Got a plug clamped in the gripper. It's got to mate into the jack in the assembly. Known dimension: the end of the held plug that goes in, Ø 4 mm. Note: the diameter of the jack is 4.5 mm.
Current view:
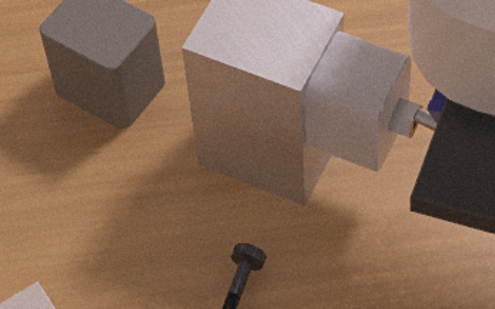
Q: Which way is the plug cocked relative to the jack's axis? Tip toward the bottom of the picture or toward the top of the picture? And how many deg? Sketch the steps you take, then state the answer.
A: Tip at [415, 113]
10 mm back along its center line: [448, 130]
If it were straight, that would be at [450, 126]
The difference has a component of 4.5 px toward the bottom of the picture
At about 3.75 px/mm, that's 4.5 / 3.75 = 1.2 mm
Its tail end leans asin(1.2 / 10) = 7° that way, so its tip points toward the top of the picture
Answer: Up, 7 degrees
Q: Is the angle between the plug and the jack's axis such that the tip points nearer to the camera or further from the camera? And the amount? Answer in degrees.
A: 0 degrees
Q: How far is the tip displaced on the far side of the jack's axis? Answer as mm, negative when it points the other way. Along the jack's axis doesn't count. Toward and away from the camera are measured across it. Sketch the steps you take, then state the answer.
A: Tip at [415, 113], jack at [415, 121]
Gap along the axis ≈ 0.3 mm
Pushed straight in, it lands at [414, 113]
Its miss has a component of 3.8 px nearer to the camera
Scale that way ≈ 0.66 px/mm
Offset = 3.8 / 0.66 = 5.8 mm
Answer: -5.8
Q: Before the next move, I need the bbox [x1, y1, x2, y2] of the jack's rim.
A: [412, 114, 418, 129]
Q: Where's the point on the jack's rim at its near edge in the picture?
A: [414, 121]
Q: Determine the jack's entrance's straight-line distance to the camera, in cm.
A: 41.8 cm
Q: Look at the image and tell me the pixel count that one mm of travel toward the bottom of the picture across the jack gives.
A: 3.7
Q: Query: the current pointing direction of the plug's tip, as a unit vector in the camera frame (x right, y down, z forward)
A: [-0.87, -0.42, 0.25]
